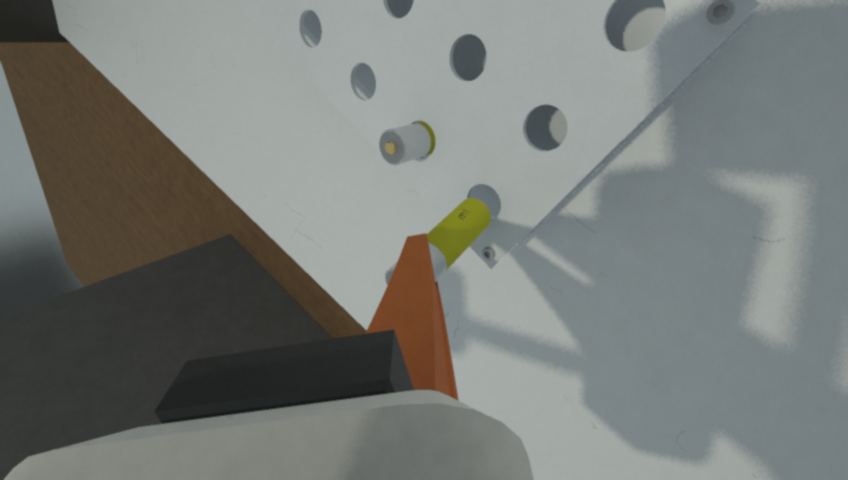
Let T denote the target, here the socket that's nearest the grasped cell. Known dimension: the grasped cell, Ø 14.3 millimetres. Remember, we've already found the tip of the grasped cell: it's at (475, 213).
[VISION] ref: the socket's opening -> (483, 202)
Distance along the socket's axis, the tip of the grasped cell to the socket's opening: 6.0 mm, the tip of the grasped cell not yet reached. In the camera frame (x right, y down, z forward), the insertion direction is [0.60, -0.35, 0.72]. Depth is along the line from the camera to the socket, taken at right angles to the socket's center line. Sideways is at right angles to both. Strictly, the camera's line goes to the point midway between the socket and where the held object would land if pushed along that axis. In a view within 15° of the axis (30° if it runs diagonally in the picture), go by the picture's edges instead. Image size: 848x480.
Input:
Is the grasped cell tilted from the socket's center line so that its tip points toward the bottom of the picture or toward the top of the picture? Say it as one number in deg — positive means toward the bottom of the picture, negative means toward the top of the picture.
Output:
-9

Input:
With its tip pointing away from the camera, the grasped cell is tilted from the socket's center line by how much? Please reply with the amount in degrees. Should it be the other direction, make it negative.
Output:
-6

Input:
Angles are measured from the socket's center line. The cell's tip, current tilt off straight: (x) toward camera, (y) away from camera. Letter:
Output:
x

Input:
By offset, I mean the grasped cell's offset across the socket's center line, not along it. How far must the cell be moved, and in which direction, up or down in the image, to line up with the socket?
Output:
2.1 mm up

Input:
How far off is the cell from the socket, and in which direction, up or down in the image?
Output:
2.1 mm down

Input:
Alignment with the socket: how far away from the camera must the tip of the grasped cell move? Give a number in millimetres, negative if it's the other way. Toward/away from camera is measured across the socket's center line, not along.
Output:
-1.7

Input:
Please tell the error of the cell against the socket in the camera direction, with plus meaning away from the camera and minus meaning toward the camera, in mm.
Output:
+1.7 mm
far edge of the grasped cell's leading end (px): (464, 219)
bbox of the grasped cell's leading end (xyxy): [460, 197, 491, 228]
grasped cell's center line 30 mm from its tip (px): (434, 253)
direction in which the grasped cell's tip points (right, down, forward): [0.57, -0.52, 0.63]
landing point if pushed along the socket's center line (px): (483, 208)
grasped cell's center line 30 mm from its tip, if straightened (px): (432, 239)
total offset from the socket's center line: 2.7 mm
